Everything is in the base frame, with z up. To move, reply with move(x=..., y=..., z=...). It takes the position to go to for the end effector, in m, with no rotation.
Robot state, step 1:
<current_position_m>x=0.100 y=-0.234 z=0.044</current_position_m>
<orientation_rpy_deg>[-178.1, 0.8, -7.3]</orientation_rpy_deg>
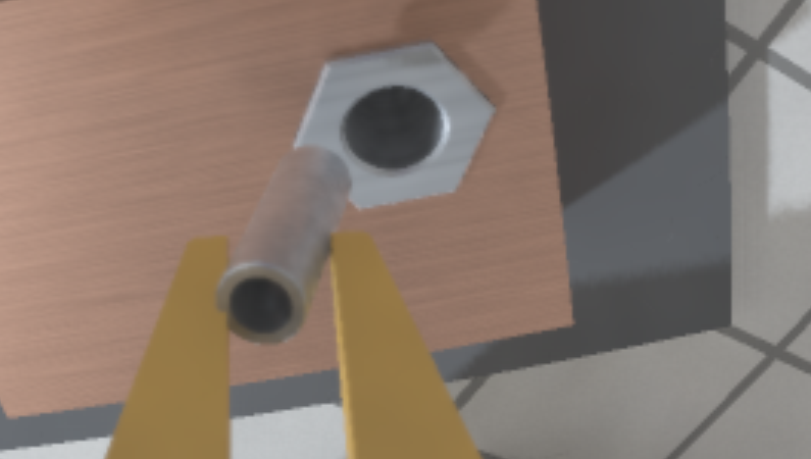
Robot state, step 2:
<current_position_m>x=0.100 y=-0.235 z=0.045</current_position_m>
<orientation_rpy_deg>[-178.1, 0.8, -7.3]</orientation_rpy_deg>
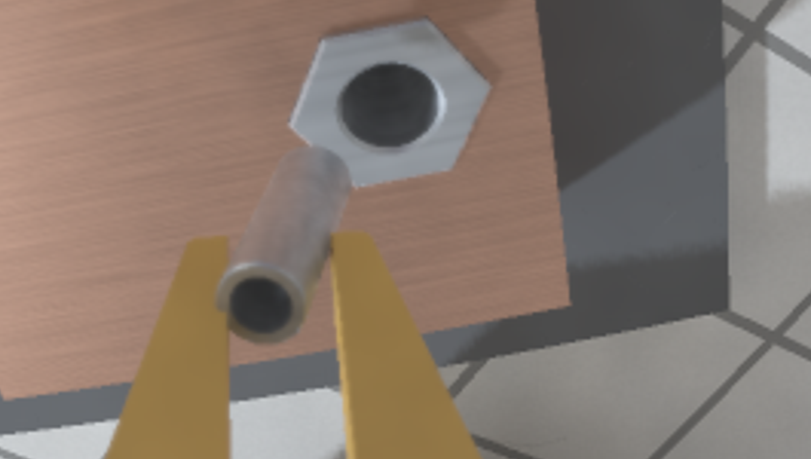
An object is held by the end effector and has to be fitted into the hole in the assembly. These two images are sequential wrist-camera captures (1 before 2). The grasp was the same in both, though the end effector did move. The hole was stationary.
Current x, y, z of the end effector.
x=0.100 y=-0.235 z=0.045
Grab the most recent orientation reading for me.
[-178.1, 0.8, -7.3]
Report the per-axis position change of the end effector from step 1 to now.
x=0.000 y=-0.001 z=0.001
